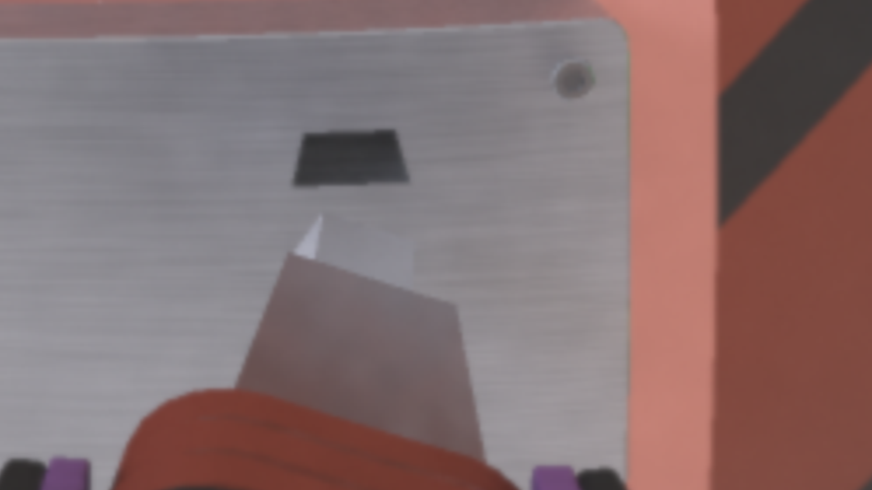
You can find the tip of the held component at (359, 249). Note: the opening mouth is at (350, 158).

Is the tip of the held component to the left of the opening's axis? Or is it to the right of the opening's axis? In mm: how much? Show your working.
Tip at (359, 249), opening at (350, 158)
Gap along the axis ≈ 12.2 mm
Pushed straight in, it lands at (358, 210)
Its miss has a component of 7.4 px to the right
Scale that way ≈ 10.79 px/mm
Offset = 7.4 / 10.79 = 0.7 mm
Final answer: Right, 0.7 mm

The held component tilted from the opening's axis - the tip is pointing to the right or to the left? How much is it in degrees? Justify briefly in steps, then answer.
Tip at (359, 249)
30 mm back along its center line: (336, 427)
If it were straight, that would be at (362, 378)
The difference has a component of 27.0 px to the left
At about 14.64 px/mm, that's 27.0 / 14.64 = 1.8 mm
Its tail end leans asin(1.8 / 30) = 3° that way, so its tip points to the right
Final answer: Right, 3°

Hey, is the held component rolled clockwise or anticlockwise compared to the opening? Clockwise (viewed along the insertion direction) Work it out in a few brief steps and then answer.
Across its tip, its midline runs from (305, 231) to (413, 266)
Matched to the opening, that would run from (302, 249) to (416, 248)
So it's rolled about 21° clockwise
Final answer: Clockwise

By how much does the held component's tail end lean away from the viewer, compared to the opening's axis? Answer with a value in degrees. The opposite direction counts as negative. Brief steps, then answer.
If it were straight, the held component would be seen about 18° from end-on
It's seen about 25° from end-on
Its tail end leans 25 - 18 = 7° away from the viewer, so its tip points toward the viewer
Final answer: 7

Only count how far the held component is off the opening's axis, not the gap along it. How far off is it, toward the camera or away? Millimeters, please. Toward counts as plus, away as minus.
-5.1 mm
